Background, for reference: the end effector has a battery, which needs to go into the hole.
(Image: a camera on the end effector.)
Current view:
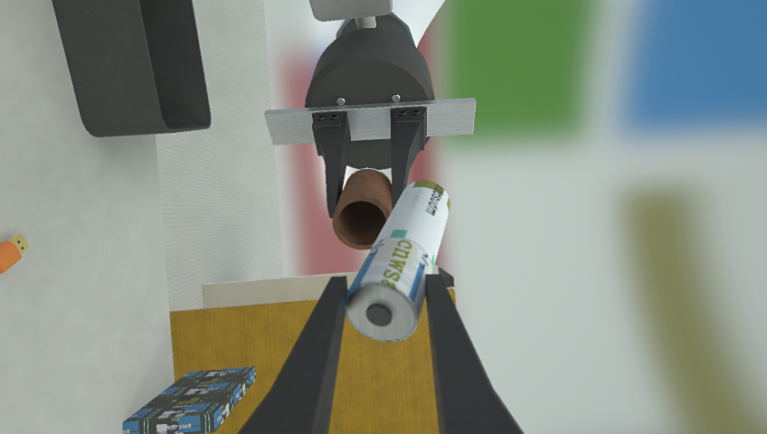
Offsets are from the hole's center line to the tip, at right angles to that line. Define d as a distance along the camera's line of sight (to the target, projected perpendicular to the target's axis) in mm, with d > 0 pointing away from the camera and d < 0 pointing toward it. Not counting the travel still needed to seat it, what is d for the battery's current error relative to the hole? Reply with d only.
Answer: -12.3
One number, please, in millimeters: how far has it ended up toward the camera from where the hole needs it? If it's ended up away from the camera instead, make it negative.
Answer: +12.3 mm
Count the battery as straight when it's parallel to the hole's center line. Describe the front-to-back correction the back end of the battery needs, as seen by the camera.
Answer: Leaning toward the camera
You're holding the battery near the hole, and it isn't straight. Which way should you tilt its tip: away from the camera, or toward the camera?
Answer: away
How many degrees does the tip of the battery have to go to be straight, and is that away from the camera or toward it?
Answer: 6°, away from the camera
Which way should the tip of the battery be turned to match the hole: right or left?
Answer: Left
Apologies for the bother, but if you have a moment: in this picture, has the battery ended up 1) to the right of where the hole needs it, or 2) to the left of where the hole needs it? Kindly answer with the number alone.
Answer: 1
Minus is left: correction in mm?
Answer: -27.0 mm
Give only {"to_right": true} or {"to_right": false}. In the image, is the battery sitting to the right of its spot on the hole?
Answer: {"to_right": true}
